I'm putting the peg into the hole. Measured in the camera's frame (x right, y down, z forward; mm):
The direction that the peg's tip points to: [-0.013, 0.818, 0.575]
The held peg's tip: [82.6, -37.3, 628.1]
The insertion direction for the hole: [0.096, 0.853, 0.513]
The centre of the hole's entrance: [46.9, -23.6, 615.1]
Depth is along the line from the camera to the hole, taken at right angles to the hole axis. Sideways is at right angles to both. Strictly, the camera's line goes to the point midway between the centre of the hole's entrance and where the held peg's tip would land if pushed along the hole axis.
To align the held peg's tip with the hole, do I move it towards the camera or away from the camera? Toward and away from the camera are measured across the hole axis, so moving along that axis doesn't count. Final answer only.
Towards
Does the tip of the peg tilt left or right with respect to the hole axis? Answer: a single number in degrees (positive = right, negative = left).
-6
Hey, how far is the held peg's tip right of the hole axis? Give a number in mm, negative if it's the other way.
34.7
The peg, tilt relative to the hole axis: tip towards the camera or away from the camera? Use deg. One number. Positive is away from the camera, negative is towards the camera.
4
